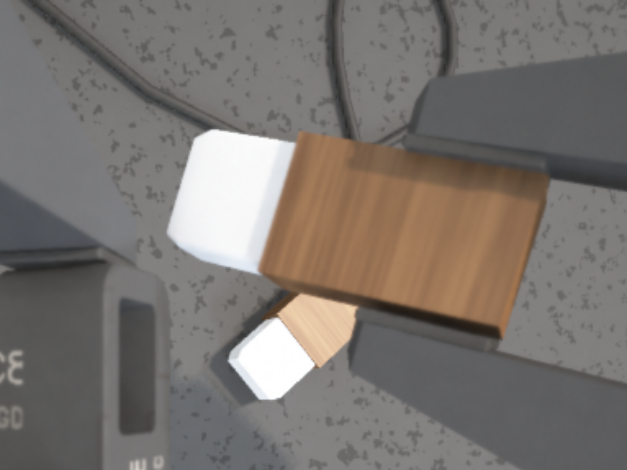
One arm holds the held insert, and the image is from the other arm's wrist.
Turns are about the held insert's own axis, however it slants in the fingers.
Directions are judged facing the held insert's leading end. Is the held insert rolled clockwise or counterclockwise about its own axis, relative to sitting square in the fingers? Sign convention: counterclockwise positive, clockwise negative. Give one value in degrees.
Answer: 9

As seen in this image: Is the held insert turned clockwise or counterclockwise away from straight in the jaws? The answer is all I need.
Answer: Clockwise

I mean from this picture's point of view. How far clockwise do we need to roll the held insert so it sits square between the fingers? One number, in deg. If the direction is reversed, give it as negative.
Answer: -9
